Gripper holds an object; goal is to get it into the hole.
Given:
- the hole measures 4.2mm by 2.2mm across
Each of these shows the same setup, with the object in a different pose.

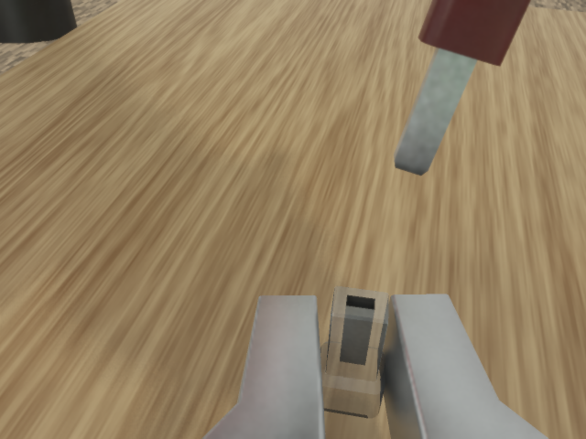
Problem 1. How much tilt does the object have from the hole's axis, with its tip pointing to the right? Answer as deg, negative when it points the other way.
-12

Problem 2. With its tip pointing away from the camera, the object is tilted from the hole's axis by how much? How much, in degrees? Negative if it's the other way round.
-10

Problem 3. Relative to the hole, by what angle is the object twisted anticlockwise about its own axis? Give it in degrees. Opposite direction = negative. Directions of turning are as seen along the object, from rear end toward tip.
0

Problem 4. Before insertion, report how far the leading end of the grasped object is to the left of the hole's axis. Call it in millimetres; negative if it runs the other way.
-3
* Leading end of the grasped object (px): (407, 169)
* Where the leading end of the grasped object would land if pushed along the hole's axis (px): (381, 311)
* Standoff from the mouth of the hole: 24 mm

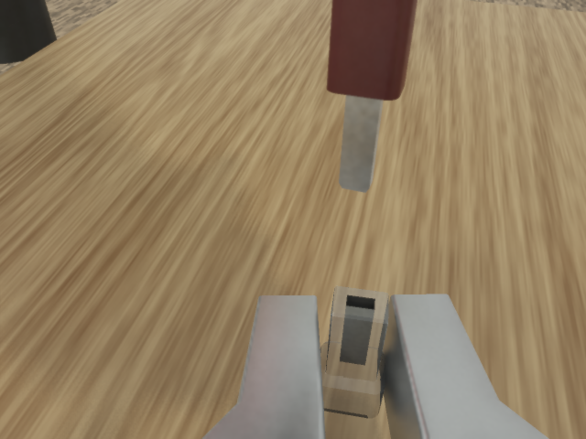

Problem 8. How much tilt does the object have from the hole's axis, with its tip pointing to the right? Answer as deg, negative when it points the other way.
0

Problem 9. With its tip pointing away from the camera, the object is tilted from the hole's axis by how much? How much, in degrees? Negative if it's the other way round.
0

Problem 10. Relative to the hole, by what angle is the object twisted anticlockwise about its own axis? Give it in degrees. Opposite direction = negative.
-9

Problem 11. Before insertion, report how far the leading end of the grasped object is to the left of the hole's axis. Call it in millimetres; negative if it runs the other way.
+3
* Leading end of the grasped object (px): (355, 187)
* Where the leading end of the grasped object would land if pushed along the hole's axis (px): (343, 290)
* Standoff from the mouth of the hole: 19 mm

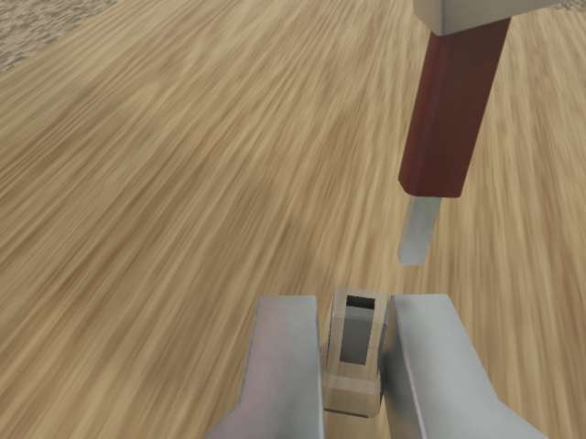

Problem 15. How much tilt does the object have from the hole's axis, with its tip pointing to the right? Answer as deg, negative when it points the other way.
-2

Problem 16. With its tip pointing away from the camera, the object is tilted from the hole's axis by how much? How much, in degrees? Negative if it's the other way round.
-7

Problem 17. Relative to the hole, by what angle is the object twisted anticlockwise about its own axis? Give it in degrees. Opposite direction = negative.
+13

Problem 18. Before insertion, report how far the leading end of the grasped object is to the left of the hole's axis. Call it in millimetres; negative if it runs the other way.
-6
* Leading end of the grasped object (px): (409, 262)
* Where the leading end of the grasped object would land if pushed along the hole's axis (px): (407, 272)
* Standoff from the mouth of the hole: 2 mm

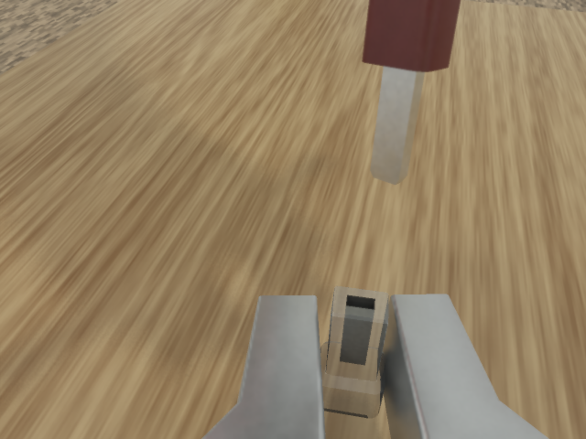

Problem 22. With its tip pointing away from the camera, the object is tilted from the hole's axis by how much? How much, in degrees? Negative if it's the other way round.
-9

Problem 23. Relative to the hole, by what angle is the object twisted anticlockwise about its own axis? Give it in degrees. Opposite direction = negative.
-32

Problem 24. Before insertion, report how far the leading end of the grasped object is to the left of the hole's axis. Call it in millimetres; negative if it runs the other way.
-1
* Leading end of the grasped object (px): (387, 179)
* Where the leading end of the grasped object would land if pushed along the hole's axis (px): (368, 303)
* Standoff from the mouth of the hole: 21 mm
